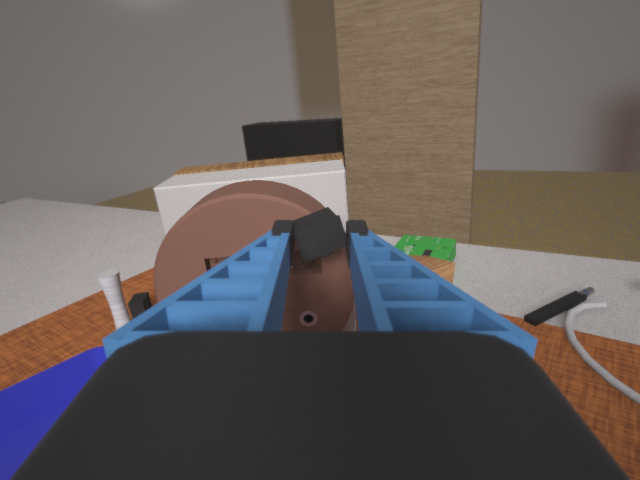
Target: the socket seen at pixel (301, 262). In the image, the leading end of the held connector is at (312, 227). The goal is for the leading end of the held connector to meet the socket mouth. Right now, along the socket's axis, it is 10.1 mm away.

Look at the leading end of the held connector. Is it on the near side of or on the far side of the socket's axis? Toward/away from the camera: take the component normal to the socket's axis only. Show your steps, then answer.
Leading end at (312, 227), socket at (301, 262)
Gap along the axis ≈ 10.1 mm
Pushed straight in, it lands at (313, 221)
Its miss has a component of 42.5 px to the near side
Scale that way ≈ 1.73 px/mm
Offset = 42.5 / 1.73 = 24.6 mm
Answer: Near side

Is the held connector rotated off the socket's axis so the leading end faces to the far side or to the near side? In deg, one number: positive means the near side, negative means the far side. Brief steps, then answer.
Leading end at (312, 227)
10 mm back along its center line: (317, 233)
If it were straight, that would be at (312, 234)
The difference has a component of 1.2 px to the near side
At about 1.96 px/mm, that's 1.2 / 1.96 = 0.6 mm
Its tail end leans asin(0.6 / 10) = 3° that way, so its leading end points to the far side
Answer: -3

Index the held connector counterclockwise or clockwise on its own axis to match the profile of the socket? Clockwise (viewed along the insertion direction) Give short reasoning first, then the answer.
Across its leading end, its midline runs from (293, 235) to (332, 219)
Matched to the socket, that would run from (292, 230) to (332, 224)
So it's rolled about 13° counterclockwise
Answer: Clockwise

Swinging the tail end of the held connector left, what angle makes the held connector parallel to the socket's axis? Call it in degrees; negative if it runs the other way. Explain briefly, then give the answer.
Leading end at (312, 227)
10 mm back along its center line: (317, 233)
If it were straight, that would be at (312, 234)
The difference has a component of 4.6 px right
At about 2.09 px/mm, that's 4.6 / 2.09 = 2.2 mm
Its tail end leans asin(2.2 / 10) = 13° that way, so its leading end points left
Answer: 13

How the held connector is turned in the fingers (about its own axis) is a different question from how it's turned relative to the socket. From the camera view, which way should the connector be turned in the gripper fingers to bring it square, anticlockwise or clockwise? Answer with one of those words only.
clockwise

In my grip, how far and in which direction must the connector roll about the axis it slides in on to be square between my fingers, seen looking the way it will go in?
18° clockwise
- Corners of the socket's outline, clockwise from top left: (280, 252), (319, 248), (322, 273), (284, 276)
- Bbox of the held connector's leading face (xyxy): [288, 206, 336, 247]
